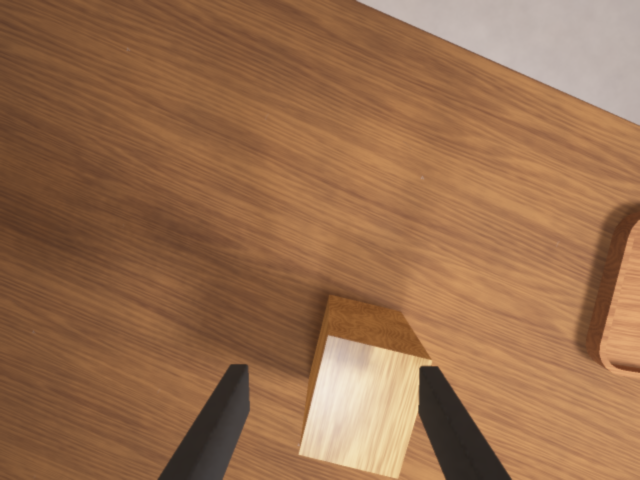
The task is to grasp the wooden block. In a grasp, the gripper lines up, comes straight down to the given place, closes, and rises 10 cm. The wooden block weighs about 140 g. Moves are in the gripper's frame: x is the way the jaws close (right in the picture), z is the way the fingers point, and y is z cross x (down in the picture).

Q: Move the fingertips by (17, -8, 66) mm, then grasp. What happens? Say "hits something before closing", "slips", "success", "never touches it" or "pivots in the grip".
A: success

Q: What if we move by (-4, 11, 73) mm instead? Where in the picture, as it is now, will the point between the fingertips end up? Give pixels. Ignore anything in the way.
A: (327, 342)

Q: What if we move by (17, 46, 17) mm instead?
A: (367, 457)
